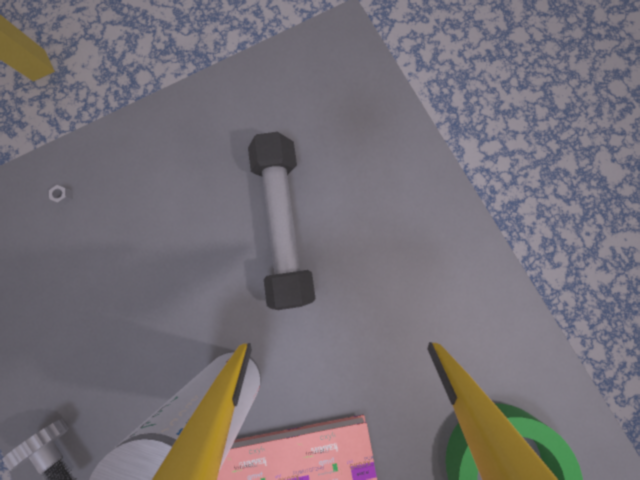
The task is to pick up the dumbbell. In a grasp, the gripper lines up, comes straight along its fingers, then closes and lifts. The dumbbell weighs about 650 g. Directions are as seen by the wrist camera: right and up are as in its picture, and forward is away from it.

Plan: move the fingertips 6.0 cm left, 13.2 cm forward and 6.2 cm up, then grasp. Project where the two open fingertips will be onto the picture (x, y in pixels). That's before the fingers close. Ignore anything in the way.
(225, 227) and (310, 227)

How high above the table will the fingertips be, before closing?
1.6 cm

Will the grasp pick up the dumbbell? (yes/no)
yes

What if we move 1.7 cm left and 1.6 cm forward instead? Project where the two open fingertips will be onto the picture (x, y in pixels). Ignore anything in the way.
(226, 333) and (382, 332)

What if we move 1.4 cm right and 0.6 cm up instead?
(281, 333) and (457, 332)

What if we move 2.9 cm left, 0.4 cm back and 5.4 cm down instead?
(183, 469) and (366, 467)

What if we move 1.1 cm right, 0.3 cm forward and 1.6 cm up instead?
(275, 311) and (447, 310)

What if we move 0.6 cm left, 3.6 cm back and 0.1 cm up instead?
(202, 387) and (454, 386)

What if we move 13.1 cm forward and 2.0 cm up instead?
(286, 270) and (372, 270)

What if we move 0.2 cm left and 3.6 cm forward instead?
(264, 321) and (400, 321)

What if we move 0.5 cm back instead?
(248, 350) and (432, 349)
